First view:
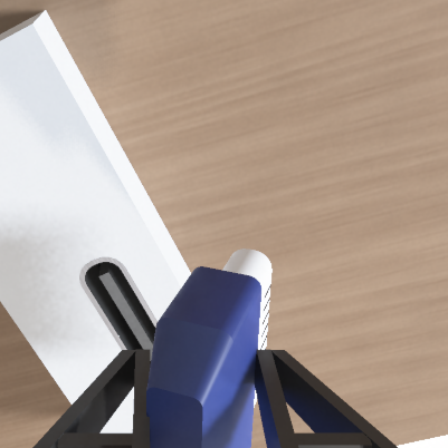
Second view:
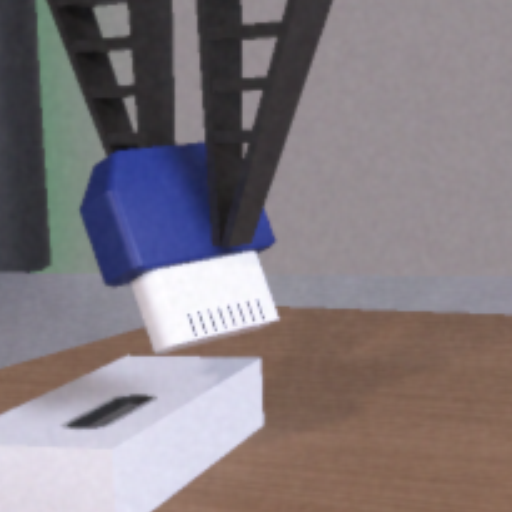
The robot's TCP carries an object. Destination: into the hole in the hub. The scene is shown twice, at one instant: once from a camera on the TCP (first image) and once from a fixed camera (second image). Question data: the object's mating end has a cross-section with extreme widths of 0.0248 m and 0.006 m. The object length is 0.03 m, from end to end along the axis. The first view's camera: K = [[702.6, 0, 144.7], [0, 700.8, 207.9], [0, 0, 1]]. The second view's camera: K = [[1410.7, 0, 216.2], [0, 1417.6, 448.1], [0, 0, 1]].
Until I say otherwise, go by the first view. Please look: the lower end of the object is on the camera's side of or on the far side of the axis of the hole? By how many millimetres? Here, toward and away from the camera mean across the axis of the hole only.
6.6 mm to the camera's side
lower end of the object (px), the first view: x=247, y=323
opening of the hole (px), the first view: x=131, y=323
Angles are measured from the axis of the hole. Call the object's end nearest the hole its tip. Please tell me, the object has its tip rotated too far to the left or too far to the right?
Too far to the right.
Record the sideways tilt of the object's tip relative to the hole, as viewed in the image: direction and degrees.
Right, 23°
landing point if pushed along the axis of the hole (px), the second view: x=222, y=415
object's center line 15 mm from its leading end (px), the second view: x=187, y=244
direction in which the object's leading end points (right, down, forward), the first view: [0.39, -0.40, 0.83]
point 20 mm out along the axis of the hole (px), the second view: x=103, y=286
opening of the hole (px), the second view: x=111, y=411
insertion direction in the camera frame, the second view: [0.04, 0.97, 0.23]
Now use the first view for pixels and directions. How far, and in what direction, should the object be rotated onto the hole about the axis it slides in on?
27 degrees counterclockwise
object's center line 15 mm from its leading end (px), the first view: x=215, y=387
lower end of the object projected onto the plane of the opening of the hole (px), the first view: x=237, y=280
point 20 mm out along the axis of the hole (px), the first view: x=128, y=402
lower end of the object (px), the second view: x=219, y=336
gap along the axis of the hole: 12.4 mm
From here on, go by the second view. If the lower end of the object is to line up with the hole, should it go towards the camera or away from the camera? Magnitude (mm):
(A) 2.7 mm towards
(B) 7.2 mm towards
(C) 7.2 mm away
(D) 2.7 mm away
C
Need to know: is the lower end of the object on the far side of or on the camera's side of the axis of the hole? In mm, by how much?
7.2 mm to the camera's side
